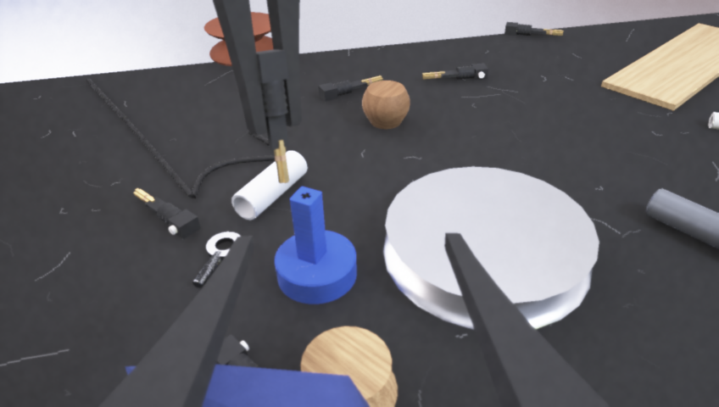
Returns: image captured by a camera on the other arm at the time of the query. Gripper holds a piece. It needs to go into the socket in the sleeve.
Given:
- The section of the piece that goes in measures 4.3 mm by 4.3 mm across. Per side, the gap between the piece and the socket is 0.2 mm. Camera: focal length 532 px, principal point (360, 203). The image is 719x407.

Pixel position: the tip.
(284, 181)
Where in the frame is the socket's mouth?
(305, 195)
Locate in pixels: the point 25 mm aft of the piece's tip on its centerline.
(275, 120)
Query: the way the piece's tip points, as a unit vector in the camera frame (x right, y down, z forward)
[0.07, 0.93, 0.37]
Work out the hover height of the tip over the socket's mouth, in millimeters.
11.4
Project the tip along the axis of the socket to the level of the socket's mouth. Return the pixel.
(287, 204)
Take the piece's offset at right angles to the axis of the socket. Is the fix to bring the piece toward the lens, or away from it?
Away from the lens, 4.4 mm.
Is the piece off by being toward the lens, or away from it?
Toward the lens, 4.4 mm.
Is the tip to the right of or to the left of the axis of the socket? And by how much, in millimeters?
8.1 mm left
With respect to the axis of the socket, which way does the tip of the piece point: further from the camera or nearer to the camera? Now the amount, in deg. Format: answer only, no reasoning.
16.4 degrees nearer
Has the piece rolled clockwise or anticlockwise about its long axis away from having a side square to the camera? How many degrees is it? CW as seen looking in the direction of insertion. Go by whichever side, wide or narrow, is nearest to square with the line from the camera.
Hard to tell from this view: probably between 0.0 degrees and 39.0 degrees anticlockwise. A closer look or another angle would help.
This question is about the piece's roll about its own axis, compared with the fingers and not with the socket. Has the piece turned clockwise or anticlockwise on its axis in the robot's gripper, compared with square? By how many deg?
Can't tell exactly from this view: probably between 29.0 degrees clockwise and 10.0 degrees anticlockwise. A closer look or another angle would help.
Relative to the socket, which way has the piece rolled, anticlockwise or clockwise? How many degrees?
Unclear from this view: probably between 38.0 degrees clockwise and 1.0 degrees anticlockwise. I'd look again from closer, or from another side.
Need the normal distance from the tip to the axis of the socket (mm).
9.2
